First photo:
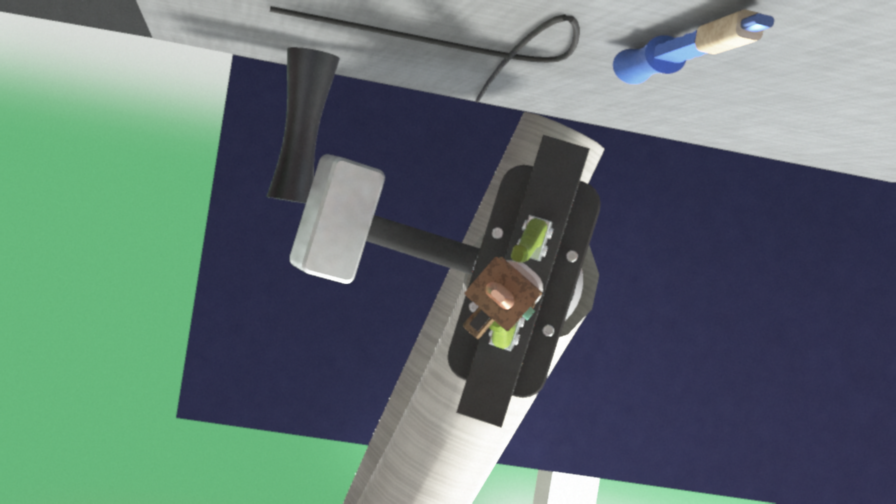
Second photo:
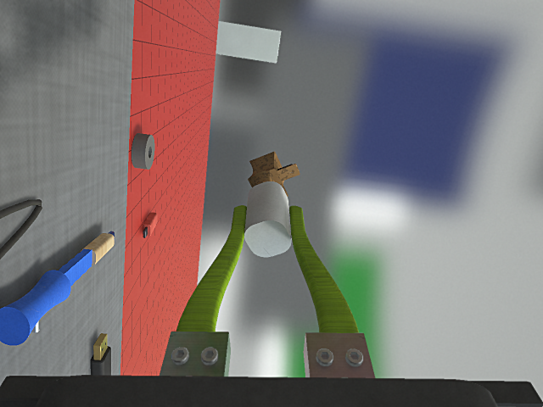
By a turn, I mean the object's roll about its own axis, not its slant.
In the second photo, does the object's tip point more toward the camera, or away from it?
away
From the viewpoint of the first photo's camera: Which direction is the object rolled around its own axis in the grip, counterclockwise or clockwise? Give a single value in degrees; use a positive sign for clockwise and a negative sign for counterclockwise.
24
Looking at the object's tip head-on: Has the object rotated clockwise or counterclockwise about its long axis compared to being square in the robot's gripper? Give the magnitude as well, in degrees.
24° clockwise
